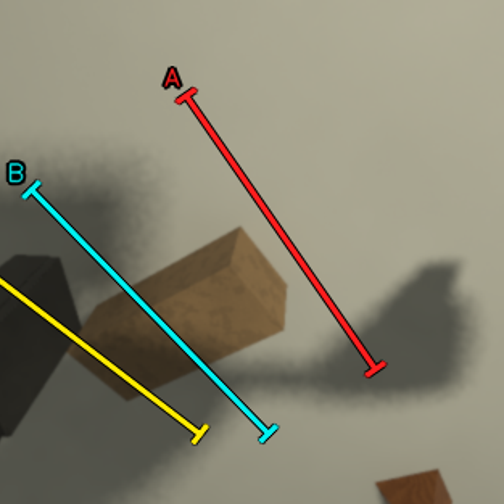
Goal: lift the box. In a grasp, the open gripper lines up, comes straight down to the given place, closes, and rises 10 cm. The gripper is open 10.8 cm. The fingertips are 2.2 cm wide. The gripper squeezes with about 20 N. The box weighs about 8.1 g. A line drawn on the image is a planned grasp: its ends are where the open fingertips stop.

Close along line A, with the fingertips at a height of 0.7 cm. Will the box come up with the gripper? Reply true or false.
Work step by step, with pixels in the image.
Open fingertips: (186, 95) and (375, 369)
Way in: clear.
The fingers overlap it by 1.4 cm from their tips.
They meet a corner or a slope.
That's too steep for friction to hold.
Answer: false
